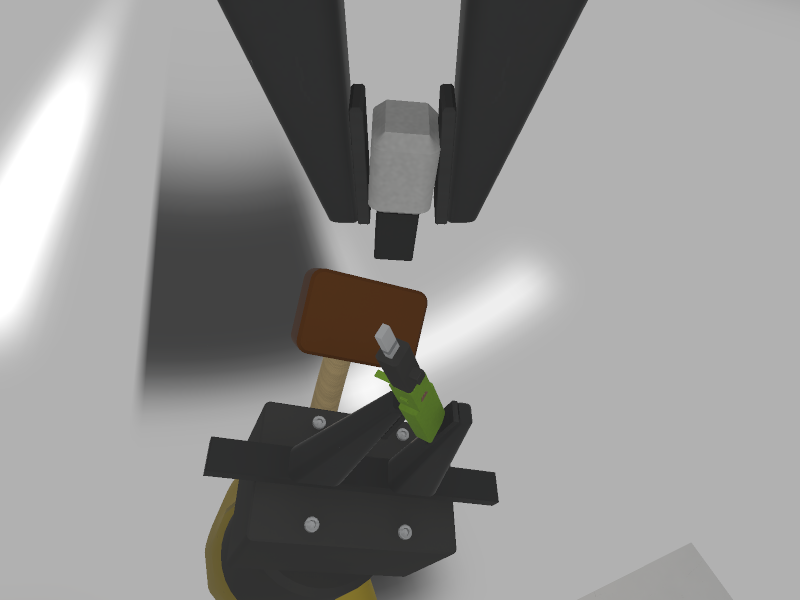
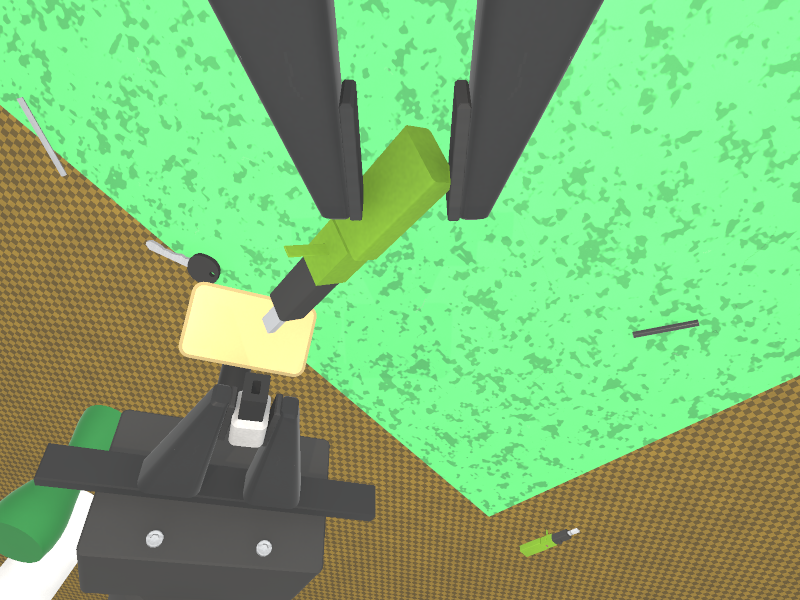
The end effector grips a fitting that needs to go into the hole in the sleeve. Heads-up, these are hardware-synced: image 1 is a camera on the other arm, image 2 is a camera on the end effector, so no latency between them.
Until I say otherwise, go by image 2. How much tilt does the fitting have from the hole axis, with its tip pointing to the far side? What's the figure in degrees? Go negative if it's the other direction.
+5
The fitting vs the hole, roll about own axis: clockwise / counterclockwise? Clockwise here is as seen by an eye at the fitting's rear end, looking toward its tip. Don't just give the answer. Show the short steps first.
Across its tip, its midline runs from [265, 317] to [271, 333]
Matched to the hole, that would run from [269, 318] to [267, 332]
So it's rolled about 31° counterclockwise
=> counterclockwise
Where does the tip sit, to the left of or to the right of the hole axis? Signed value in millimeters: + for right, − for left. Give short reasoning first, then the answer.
Tip at [268, 325], hole at [256, 387]
Gap along the axis ≈ 29.7 mm
Pushed straight in, it lands at [254, 396]
Its miss has a component of 0.4 px left
Scale that way ≈ 4.08 px/mm
Offset = 0.4 / 4.08 = 0.1 mm
=> -0.1
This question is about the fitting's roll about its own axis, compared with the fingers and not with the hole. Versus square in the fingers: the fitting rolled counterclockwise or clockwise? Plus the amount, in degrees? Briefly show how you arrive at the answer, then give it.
Across its tip, its midline runs from [265, 317] to [271, 333]
Square in the fingers, that would run from [269, 318] to [267, 332]
So it's rolled about 31° counterclockwise
=> counterclockwise, 31 degrees
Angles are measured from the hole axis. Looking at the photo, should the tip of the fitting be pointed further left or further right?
It should be pointed further right.
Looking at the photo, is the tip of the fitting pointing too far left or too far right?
It's pointing too far left.
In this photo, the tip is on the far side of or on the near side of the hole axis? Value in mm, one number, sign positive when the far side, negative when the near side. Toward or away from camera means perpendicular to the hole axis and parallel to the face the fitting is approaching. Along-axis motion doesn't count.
-2.8
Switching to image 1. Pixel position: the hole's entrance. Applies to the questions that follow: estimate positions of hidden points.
[393, 242]
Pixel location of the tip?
[382, 331]
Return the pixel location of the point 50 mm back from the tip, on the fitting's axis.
[427, 417]
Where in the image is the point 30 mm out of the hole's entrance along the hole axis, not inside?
[382, 342]
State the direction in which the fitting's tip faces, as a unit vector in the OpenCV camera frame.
[-0.23, -0.54, -0.81]
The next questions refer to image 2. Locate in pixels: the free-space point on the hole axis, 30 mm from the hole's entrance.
[271, 314]
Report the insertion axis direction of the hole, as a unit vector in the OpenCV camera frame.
[-0.30, 0.63, 0.72]
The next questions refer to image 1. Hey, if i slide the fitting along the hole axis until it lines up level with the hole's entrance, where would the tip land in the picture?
[392, 230]
